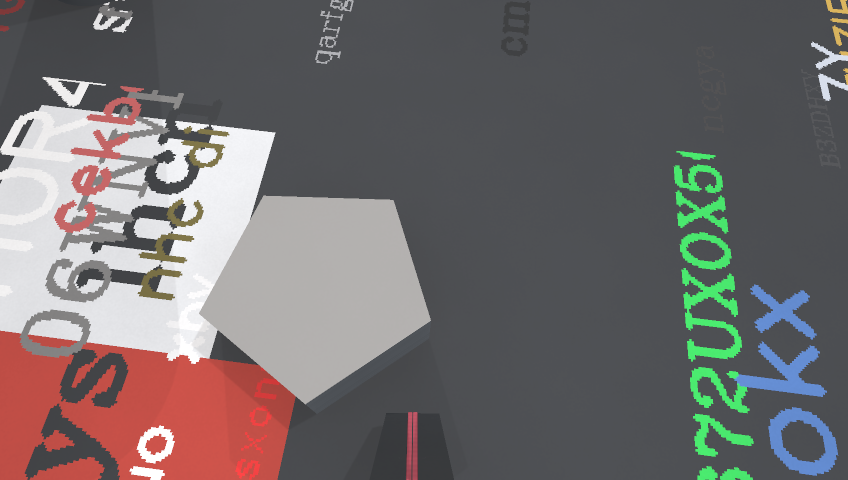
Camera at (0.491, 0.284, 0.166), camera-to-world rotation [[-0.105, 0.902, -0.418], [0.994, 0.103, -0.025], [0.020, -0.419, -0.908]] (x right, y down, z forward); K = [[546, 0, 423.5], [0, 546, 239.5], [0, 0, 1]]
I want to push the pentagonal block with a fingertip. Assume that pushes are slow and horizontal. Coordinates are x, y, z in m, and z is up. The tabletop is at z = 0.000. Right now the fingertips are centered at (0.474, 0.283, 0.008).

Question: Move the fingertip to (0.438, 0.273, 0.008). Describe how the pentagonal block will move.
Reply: It slides, and turns counterclockwise by about 25° (seen from above).

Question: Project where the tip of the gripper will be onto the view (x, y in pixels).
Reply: (393, 295)

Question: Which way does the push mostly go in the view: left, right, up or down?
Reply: up

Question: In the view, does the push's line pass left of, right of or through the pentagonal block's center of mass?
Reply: Right of it
